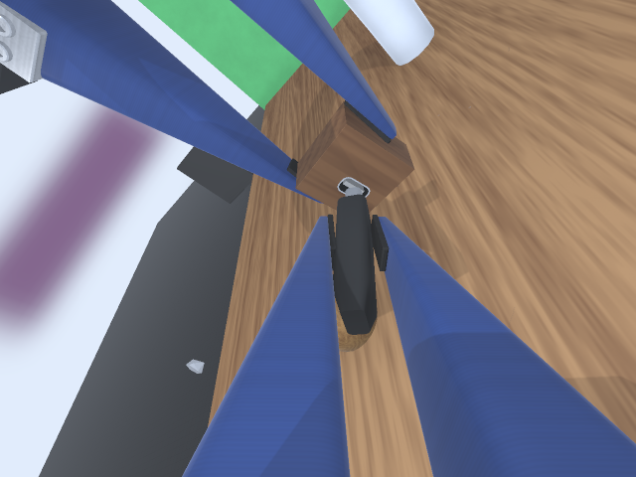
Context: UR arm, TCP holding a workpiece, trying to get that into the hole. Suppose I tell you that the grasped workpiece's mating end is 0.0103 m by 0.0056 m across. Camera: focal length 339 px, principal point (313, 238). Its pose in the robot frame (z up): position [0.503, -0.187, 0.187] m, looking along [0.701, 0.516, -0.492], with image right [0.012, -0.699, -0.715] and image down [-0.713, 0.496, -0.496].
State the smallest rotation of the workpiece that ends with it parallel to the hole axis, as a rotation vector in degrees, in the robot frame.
[0, -5, 1]
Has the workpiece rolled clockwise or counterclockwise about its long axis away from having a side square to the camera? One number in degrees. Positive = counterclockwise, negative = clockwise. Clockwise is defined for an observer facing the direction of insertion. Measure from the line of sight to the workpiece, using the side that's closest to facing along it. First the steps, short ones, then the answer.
Across its tip, its midline runs from (347, 200) to (363, 197)
Square to the camera, that would run from (347, 199) to (363, 199)
So it's rolled about 10° counterclockwise
Answer: 10
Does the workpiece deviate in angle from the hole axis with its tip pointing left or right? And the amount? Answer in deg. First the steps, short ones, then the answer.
Tip at (355, 199)
30 mm back along its center line: (355, 262)
If it were straight, that would be at (363, 266)
The difference has a component of 7.4 px left
At about 3.55 px/mm, that's 7.4 / 3.55 = 2.1 mm
Its back end leans asin(2.1 / 30) = 4° that way, so its tip points right
Answer: 4 deg right
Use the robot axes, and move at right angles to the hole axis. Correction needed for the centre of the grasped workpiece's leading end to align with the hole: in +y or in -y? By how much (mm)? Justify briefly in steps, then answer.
Move right ≈ 0.0 mm, along [0.00, -0.82, -0.58]
Move away from the camera ≈ -1.5 mm, along [0.00, 0.58, -0.82]
y: 0.0 × -0.82 + -1.5 × 0.58 = -0.9 mm
Answer: 0.9 mm -y
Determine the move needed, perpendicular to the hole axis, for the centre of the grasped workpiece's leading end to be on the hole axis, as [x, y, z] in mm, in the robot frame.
[0.0, -0.8, 1.2]
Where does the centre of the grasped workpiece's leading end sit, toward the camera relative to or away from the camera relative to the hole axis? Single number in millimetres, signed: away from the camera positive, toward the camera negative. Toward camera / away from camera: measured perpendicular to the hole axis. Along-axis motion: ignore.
1.5
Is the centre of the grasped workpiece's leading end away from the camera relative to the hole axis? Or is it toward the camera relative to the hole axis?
away
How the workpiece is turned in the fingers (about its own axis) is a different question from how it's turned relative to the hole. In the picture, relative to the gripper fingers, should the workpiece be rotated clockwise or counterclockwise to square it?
It should be rotated clockwise.
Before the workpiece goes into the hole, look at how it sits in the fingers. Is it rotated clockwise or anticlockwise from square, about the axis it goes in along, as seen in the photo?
It's rotated anticlockwise from square.
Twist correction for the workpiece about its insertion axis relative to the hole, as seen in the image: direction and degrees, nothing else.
counterclockwise 41°
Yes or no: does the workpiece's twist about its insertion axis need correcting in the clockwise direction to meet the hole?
No
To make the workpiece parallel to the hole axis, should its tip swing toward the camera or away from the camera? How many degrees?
3 deg toward
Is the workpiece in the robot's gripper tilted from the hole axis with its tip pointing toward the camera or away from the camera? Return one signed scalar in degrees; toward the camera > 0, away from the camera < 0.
-3
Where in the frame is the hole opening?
(353, 189)
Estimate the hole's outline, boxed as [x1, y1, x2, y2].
[339, 178, 368, 199]
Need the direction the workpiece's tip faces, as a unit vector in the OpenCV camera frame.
[0.09, -0.68, 0.73]
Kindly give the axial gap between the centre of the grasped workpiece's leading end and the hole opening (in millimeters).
3.8
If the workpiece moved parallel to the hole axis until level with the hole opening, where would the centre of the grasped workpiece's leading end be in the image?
(354, 192)
